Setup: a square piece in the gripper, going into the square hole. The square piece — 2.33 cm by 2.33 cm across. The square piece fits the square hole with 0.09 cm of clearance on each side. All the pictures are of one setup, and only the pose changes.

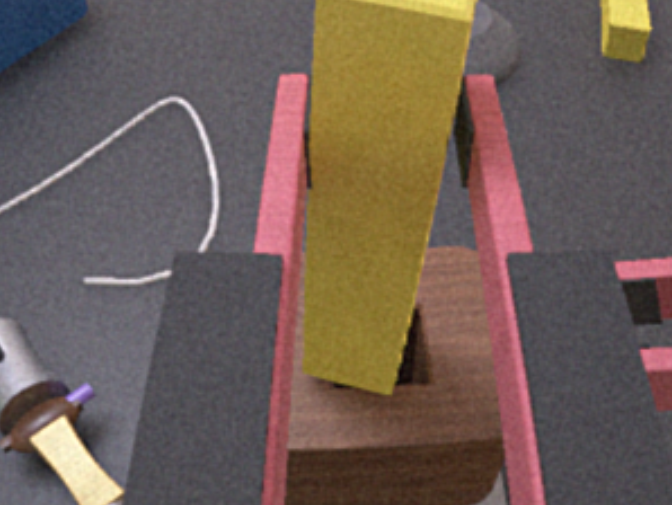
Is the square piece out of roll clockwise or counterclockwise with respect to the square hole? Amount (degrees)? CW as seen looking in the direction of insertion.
clockwise, 17°
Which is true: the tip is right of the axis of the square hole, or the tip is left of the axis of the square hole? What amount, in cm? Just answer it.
left, 0.57 cm
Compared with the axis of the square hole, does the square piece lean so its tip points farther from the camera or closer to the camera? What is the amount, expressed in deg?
farther, 1°
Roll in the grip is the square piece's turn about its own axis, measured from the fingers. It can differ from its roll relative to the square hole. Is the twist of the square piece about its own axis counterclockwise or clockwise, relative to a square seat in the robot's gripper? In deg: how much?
clockwise, 14°
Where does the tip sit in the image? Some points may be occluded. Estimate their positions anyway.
(357, 350)
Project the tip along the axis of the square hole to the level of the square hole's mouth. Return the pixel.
(357, 355)
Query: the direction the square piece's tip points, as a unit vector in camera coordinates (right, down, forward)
[-0.08, 0.77, 0.63]

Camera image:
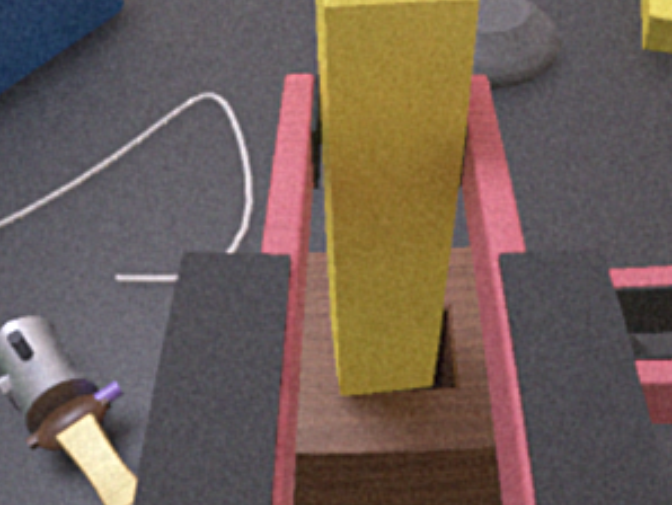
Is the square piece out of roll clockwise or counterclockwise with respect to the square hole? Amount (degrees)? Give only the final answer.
counterclockwise, 7°
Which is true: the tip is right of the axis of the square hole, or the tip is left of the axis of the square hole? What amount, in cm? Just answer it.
left, 0.66 cm
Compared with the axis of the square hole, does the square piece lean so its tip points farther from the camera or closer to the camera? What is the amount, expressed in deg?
closer, 1°
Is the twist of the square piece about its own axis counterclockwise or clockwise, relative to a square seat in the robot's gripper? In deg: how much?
counterclockwise, 7°
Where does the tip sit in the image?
(379, 355)
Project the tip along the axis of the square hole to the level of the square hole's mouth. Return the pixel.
(379, 357)
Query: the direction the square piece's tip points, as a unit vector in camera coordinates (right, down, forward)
[0.00, 0.79, 0.61]

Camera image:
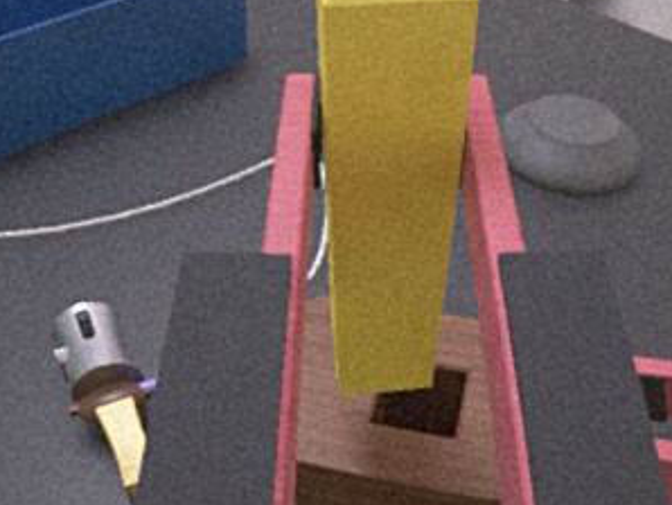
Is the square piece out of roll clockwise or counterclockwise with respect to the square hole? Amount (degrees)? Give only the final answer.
counterclockwise, 20°
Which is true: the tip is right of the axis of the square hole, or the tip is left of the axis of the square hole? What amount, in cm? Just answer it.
left, 1.25 cm
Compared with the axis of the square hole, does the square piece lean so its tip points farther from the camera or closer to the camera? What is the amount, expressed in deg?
farther, 7°
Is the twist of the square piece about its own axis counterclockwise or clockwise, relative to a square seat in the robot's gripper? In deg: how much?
counterclockwise, 6°
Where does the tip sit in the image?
(379, 355)
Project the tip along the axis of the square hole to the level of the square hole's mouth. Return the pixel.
(375, 410)
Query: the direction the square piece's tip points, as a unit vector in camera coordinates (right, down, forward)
[0.00, 0.79, 0.61]

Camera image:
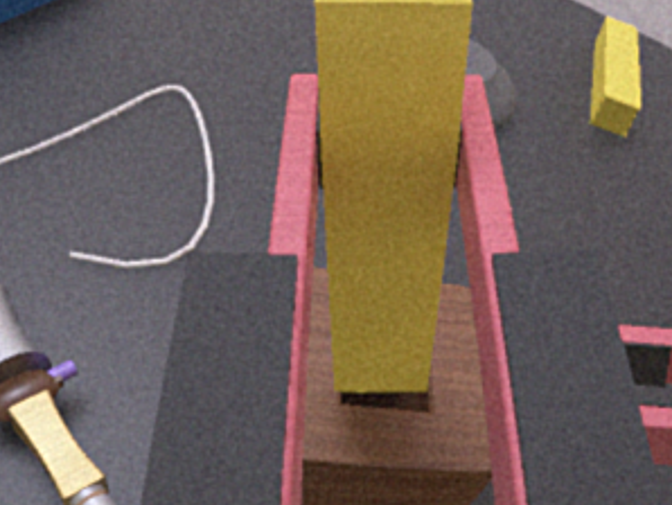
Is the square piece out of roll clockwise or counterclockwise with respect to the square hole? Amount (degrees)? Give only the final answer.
0°
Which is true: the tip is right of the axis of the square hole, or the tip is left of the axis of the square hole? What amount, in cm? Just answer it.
left, 0.27 cm
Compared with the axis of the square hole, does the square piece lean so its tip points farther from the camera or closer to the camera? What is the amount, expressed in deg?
farther, 5°
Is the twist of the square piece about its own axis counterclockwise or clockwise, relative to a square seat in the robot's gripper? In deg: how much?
0°
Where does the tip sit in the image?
(379, 355)
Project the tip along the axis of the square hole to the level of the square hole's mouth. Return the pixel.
(369, 380)
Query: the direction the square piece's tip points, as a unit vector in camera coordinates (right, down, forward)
[0.00, 0.79, 0.61]

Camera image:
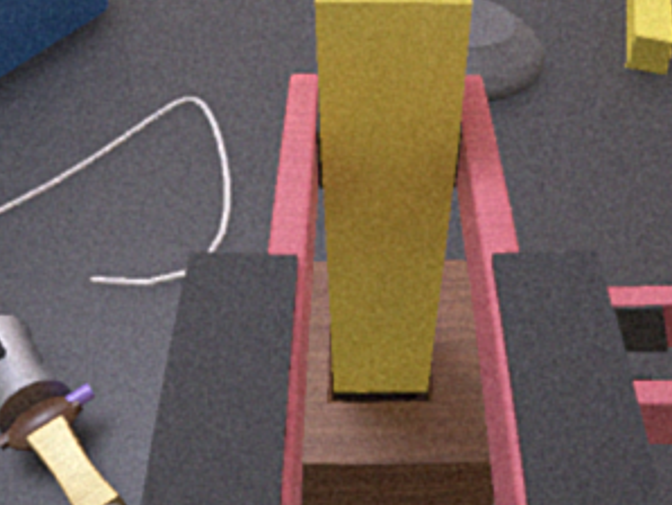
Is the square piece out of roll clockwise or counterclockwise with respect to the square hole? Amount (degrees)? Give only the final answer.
0°
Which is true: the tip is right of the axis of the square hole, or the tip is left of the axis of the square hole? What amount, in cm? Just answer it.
0.00 cm
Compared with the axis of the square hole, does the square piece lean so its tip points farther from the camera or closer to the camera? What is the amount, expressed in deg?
0°
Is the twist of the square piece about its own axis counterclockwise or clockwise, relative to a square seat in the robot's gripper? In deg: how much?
0°
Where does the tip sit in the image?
(379, 355)
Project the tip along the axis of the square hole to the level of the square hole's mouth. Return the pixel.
(379, 359)
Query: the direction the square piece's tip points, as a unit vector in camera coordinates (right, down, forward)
[0.00, 0.79, 0.61]

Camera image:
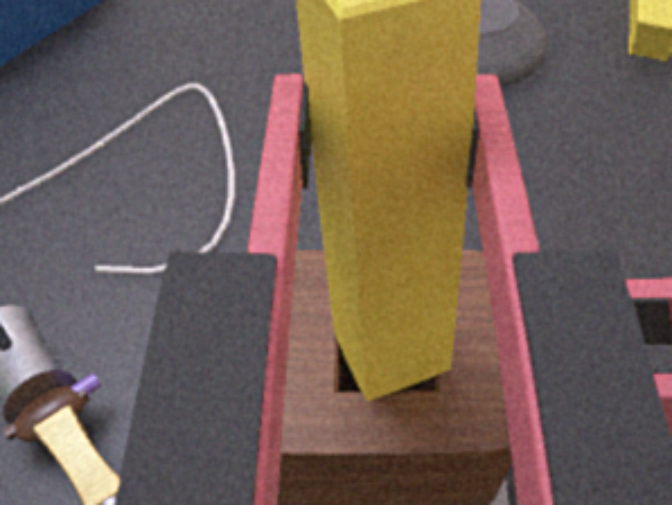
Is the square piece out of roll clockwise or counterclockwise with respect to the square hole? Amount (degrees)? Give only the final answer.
counterclockwise, 22°
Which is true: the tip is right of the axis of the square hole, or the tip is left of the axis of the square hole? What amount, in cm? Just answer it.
right, 0.15 cm
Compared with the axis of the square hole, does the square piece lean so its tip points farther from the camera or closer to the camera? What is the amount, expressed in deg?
closer, 1°
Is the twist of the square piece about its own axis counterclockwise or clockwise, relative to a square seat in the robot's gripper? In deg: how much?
counterclockwise, 22°
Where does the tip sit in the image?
(391, 352)
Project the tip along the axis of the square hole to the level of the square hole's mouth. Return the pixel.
(391, 354)
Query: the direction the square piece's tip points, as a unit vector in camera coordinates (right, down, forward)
[0.04, 0.78, 0.62]

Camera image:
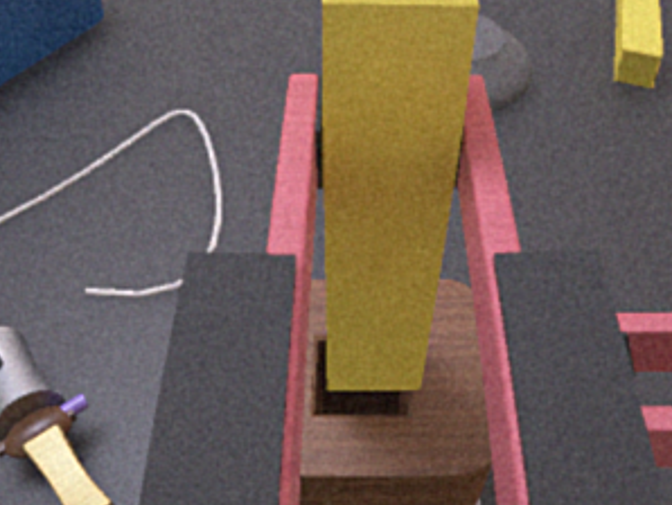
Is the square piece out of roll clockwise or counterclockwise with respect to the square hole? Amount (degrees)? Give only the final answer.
counterclockwise, 1°
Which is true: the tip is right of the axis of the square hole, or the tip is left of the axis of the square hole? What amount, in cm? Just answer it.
right, 0.30 cm
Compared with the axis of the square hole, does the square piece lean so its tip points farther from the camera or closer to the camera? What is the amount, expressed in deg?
0°
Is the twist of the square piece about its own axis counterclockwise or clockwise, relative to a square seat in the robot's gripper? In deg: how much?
counterclockwise, 1°
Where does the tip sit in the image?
(372, 354)
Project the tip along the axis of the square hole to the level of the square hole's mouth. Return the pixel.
(371, 375)
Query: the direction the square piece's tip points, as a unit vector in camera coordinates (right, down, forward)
[-0.02, 0.79, 0.62]

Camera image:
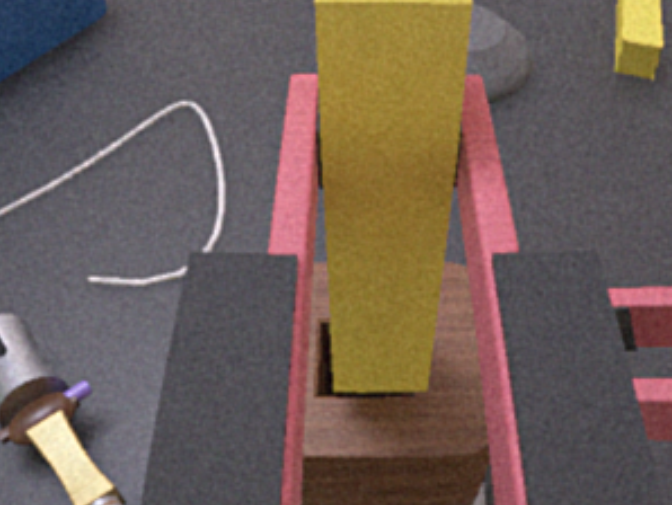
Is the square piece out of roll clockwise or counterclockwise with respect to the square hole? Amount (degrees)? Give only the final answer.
0°
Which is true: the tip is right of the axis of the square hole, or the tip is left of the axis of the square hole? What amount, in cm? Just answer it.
right, 0.43 cm
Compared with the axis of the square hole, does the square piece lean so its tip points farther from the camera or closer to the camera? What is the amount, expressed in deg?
0°
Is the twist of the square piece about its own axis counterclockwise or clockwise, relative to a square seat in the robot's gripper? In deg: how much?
0°
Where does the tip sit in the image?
(379, 355)
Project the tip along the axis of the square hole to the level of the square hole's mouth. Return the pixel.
(379, 372)
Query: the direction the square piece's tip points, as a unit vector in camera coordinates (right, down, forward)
[0.00, 0.79, 0.61]
